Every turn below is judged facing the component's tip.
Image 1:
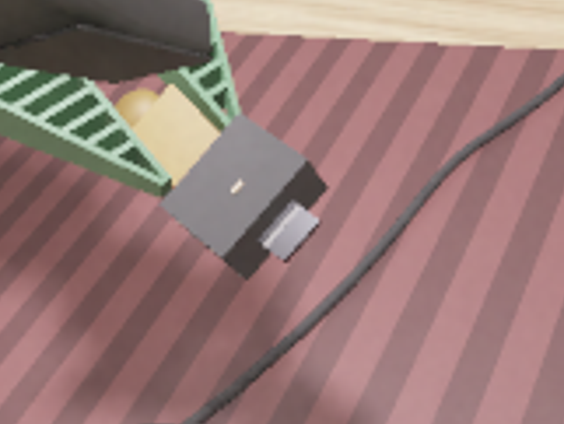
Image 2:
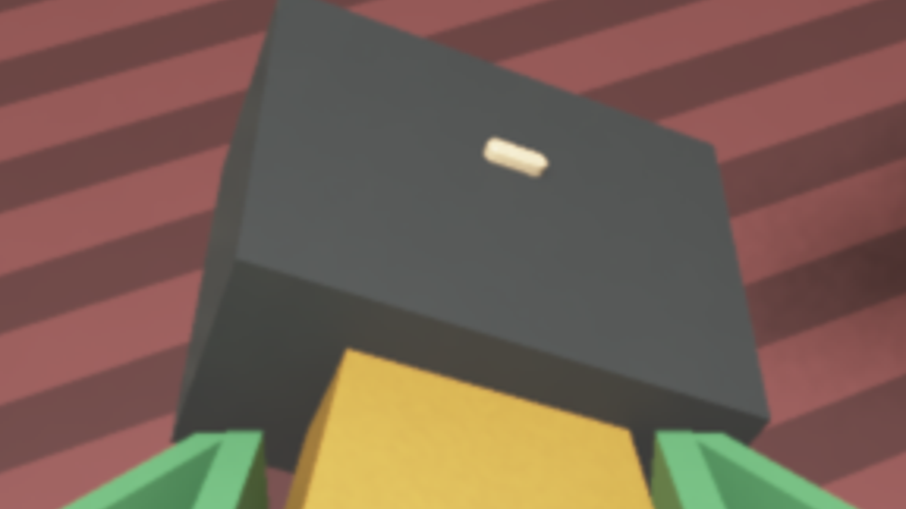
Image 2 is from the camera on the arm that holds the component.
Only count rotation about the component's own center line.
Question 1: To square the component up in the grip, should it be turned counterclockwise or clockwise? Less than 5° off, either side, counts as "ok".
clockwise
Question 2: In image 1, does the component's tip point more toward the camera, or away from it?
toward
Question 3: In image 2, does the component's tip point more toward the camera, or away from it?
away
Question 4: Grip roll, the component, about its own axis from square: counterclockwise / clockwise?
counterclockwise
